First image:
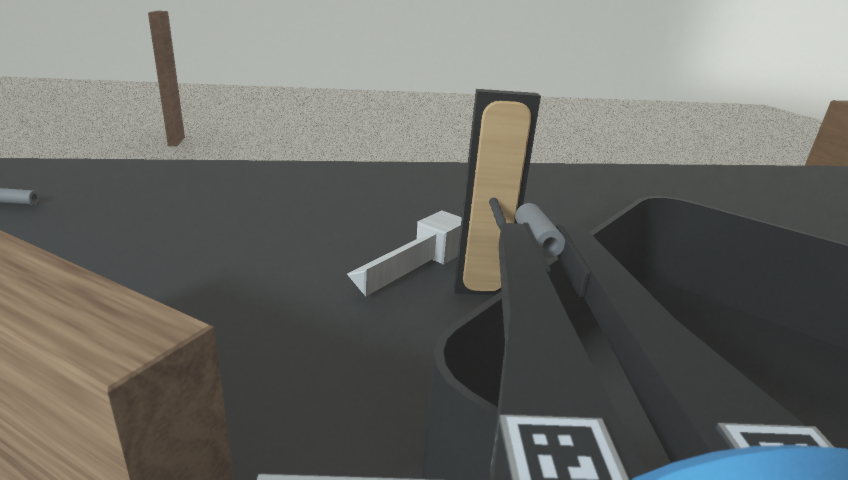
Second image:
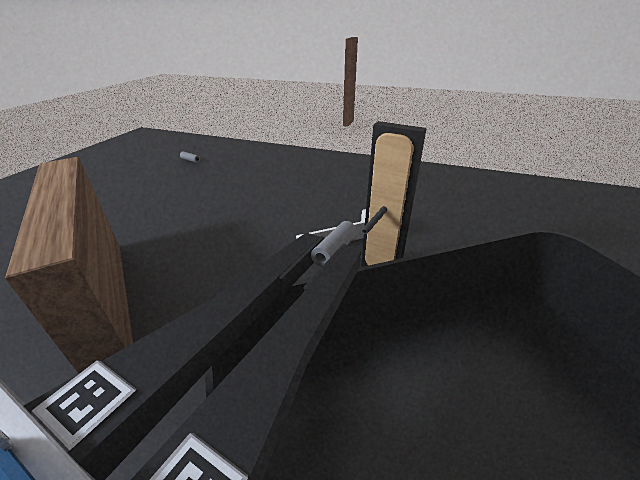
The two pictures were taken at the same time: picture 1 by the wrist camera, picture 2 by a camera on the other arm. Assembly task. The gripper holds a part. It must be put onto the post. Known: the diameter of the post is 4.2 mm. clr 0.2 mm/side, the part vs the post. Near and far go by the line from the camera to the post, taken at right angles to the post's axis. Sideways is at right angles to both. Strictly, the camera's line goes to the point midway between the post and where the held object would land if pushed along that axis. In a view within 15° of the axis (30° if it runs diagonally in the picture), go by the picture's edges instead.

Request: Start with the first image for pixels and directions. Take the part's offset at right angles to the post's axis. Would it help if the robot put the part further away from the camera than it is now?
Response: Yes

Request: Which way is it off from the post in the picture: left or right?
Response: Right

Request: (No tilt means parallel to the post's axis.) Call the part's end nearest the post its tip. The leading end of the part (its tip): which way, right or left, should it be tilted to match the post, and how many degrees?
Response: Right, 4.2°

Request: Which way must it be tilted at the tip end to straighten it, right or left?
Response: right

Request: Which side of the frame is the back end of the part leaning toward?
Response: Right

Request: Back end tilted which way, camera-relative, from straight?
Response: Toward the camera.
